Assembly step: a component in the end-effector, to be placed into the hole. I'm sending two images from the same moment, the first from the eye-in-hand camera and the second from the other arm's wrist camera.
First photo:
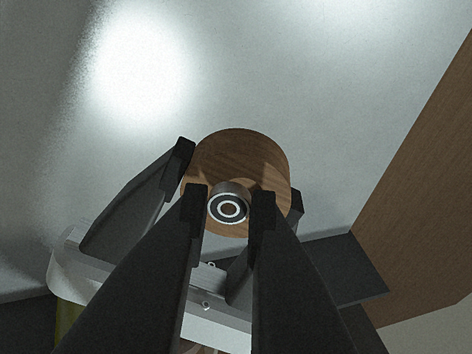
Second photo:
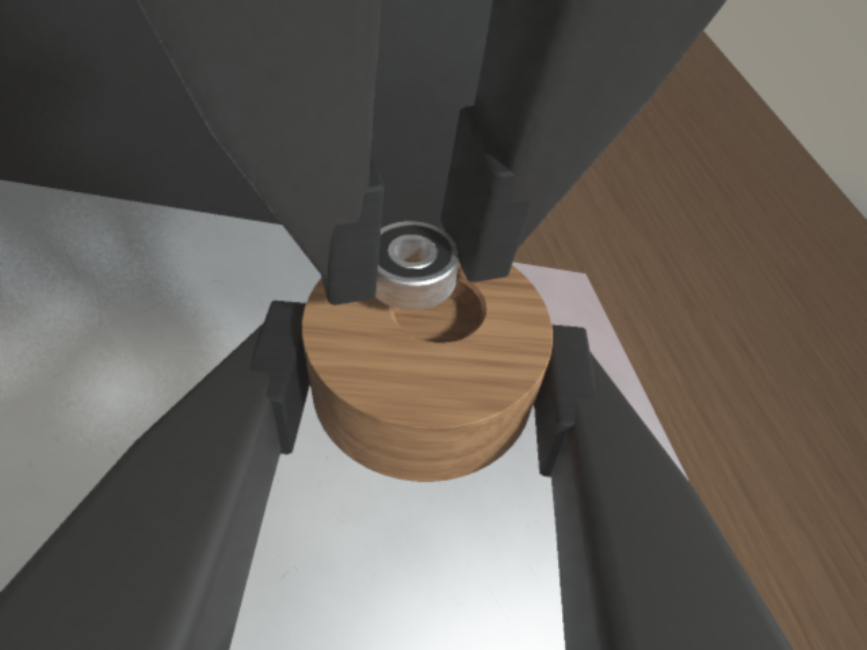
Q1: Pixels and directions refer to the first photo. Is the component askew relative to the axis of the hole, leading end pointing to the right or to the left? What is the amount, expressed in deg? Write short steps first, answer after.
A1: Leading end at (230, 197)
10 mm back along its center line: (227, 215)
If it were straight, that would be at (227, 215)
The difference has a component of 0.1 px to the right
At about 2.72 px/mm, that's 0.1 / 2.72 = 0.0 mm
Its back end leans asin(0.0 / 10) = 0° that way
Final answer: 0 deg
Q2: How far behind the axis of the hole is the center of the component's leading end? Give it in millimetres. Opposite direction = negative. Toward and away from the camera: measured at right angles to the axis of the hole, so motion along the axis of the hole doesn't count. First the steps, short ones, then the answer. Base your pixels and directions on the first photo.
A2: The first photo: leading end at (230, 197), hole at (242, 195)
The second photo: leading end at (411, 277), hole at (437, 304)
Let g be the gap along the axis, d the offset away from the first photo's camera, and s the offset to the right in the first photo
s ≈ -4.7 mm
In the first photo it looks 1.5 mm out along the axis: 0.65 g + 0.76 d + 0.02 s = 1.5
In the second photo it looks 4.6 mm out along the axis: 0.68 g - 0.69 d + 0.27 s = 4.6
Solving: g = 5.8 mm, d = -2.8 mm
Final answer: -2.8
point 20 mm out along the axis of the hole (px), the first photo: (238, 230)
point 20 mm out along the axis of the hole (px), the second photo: (446, 223)
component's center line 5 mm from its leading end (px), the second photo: (412, 256)
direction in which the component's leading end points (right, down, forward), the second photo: [-0.06, 0.66, 0.75]
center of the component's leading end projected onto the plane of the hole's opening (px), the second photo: (410, 298)
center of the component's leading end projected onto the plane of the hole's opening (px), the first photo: (231, 188)
